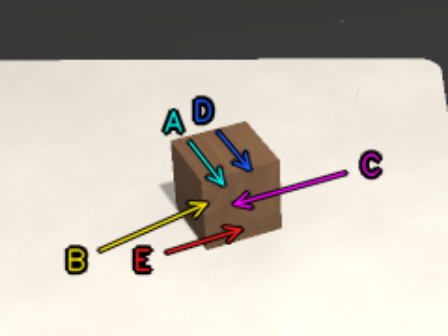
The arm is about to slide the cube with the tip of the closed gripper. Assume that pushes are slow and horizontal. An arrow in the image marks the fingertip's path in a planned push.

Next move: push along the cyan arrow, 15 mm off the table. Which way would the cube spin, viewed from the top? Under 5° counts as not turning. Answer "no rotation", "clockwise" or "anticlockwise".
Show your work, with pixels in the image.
The push goes from (189, 141) to (222, 184).
In the image, it goes mostly down.
The center of mass is at (226, 184). Projected to the push's height, it's at (226, 189).
The push's line passes through the center of mass.
Pushing down, through the center of mass, slides it with almost no turn.
Answer: no rotation
